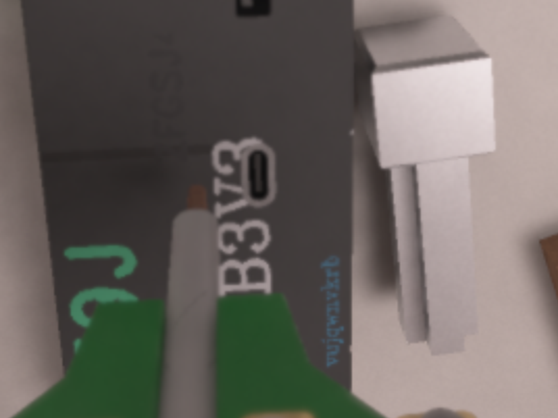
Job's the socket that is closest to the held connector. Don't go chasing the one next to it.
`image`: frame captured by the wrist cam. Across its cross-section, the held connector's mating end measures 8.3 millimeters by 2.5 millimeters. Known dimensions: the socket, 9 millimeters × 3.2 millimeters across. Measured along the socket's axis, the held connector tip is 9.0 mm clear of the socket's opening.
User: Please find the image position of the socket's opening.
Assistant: (258, 175)
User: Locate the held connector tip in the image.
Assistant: (198, 207)
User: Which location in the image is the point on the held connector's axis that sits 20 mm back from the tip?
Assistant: (194, 318)
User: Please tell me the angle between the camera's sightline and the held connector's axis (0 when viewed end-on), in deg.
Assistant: 39
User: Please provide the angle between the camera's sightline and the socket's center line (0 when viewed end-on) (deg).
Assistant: 31
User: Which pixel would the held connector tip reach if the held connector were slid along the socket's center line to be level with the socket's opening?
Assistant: (199, 174)
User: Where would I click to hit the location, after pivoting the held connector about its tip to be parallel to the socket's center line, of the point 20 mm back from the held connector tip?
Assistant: (195, 304)
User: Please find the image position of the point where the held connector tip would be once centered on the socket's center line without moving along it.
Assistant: (262, 208)
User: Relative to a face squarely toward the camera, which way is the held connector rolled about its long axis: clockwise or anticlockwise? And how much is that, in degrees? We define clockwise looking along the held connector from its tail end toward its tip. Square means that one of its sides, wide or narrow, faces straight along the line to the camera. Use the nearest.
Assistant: 4° anticlockwise
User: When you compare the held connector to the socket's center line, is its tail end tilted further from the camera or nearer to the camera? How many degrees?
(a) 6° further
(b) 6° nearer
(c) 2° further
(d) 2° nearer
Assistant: a
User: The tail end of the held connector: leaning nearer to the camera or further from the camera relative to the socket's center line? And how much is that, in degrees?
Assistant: 6° further
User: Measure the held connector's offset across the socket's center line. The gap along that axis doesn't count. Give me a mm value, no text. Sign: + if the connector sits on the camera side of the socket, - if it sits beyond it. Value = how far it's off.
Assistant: 0.7
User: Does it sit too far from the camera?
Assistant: No.
